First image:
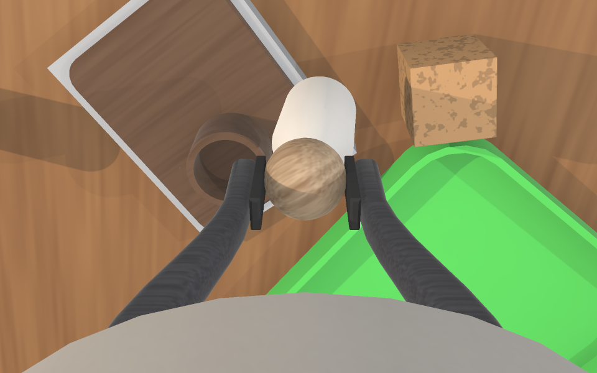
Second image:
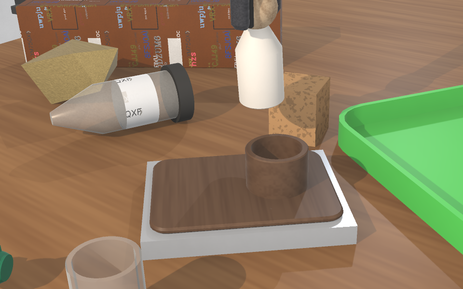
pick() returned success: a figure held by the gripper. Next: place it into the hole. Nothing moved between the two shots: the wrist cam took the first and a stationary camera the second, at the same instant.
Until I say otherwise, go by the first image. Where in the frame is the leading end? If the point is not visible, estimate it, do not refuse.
[320, 110]

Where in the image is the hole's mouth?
[227, 171]

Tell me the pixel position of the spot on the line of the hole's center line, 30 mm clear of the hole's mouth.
[213, 224]

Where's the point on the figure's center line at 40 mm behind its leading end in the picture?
[305, 178]

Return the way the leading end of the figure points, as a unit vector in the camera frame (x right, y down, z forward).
[0.10, -0.47, 0.88]

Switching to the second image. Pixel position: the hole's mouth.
[276, 147]

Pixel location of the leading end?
[261, 98]

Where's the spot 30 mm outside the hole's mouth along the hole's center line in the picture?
[276, 72]

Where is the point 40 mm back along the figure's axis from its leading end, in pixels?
[256, 7]

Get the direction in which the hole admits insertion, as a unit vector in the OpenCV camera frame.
[0.04, 0.89, 0.45]

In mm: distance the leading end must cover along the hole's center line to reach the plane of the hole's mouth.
6.1 mm

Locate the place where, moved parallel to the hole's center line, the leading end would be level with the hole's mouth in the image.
[262, 112]

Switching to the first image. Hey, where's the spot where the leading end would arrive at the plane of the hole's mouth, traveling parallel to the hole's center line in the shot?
[319, 102]

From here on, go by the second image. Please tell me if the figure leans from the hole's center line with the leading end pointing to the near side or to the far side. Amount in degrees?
far side, 5°

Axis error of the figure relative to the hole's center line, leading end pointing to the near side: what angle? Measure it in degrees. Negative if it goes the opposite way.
-5

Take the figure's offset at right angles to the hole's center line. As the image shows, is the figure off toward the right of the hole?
No

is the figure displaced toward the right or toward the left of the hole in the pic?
toward the left

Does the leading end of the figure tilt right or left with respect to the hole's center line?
right

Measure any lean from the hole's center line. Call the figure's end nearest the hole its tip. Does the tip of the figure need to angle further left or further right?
Further left

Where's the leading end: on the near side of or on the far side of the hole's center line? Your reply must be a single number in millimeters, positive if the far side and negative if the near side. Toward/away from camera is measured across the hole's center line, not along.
33.0

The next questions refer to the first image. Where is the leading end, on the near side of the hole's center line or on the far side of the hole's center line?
near side

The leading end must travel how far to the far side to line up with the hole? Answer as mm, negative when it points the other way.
24.2
